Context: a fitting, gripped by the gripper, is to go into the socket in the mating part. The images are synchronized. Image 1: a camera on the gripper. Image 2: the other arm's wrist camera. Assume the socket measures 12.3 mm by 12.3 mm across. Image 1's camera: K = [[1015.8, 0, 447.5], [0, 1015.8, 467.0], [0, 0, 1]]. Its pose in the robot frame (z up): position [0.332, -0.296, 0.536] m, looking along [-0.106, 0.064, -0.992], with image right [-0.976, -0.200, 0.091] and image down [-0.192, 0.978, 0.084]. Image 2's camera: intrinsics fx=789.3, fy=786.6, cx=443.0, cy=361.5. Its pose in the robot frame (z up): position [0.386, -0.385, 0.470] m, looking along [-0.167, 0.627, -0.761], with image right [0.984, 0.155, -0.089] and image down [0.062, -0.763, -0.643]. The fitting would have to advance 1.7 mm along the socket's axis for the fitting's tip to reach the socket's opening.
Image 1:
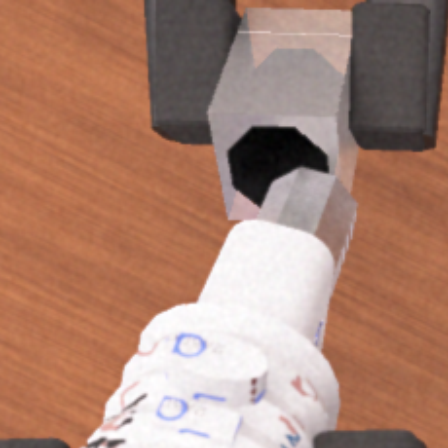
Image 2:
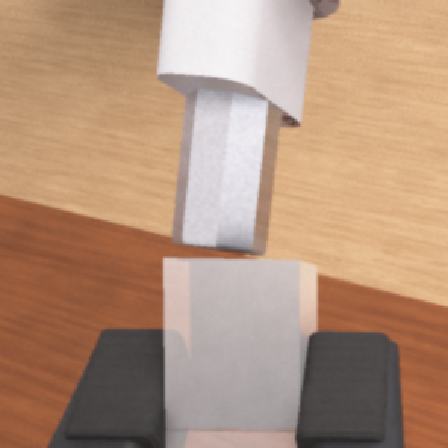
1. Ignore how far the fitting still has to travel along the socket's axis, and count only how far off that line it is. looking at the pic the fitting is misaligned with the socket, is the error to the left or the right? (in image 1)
to the right

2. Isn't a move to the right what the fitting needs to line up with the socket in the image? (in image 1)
No

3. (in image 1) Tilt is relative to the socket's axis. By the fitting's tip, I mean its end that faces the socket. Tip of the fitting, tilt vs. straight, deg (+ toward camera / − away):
3°

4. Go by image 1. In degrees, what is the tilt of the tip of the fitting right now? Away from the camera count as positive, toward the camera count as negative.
-3°
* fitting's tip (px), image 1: [314, 205]
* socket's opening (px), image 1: [279, 171]
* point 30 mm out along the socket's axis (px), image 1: [235, 338]
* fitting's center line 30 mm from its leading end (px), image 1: [247, 376]
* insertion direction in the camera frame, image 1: [0.05, -0.76, 0.64]
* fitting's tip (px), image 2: [218, 249]
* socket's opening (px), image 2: [246, 262]
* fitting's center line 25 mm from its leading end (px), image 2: [240, 47]
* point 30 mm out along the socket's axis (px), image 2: [245, 7]
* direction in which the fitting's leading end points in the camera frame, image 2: [-0.12, 0.99, 0.06]
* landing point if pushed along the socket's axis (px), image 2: [219, 263]
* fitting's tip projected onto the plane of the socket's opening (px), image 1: [316, 196]

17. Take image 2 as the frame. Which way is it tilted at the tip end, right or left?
left

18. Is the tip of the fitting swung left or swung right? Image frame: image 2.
It's swung left.
